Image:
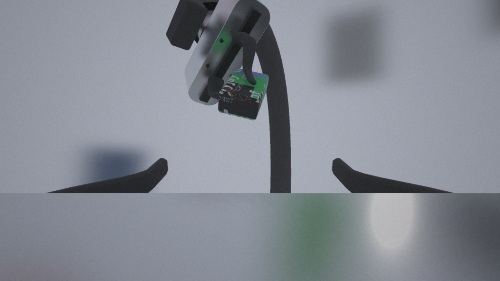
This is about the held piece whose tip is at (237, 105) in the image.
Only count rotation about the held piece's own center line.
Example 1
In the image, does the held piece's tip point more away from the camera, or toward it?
Toward

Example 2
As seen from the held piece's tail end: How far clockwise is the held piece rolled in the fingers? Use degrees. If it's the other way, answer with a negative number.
24.6
